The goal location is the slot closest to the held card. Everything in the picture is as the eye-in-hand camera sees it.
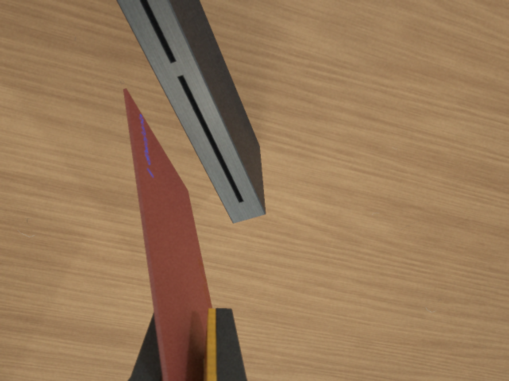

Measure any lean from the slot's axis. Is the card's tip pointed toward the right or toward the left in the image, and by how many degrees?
Toward the left, 14°
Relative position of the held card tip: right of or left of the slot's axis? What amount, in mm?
left, 17.1 mm
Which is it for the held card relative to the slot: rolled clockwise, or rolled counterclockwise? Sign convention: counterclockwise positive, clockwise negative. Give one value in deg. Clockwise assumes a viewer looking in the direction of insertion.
-5
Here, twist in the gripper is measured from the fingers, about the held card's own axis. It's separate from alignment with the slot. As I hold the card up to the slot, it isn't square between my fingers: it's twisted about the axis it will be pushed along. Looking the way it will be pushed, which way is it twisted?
Counterclockwise
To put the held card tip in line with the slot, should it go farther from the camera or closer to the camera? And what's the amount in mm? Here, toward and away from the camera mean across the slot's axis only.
farther, 5.3 mm
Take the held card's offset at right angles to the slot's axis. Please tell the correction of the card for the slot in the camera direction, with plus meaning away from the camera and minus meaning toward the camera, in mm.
+5.3 mm
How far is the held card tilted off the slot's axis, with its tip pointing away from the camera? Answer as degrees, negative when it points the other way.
-15
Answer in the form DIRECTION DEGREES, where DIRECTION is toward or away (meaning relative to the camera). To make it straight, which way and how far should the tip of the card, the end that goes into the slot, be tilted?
away 15
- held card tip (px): [160, 146]
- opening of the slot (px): [213, 145]
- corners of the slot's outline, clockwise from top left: [177, 77], [183, 75], [243, 200], [238, 202]
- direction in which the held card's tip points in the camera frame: [-0.24, -0.81, 0.53]
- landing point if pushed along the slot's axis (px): [164, 125]
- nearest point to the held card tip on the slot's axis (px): [213, 166]
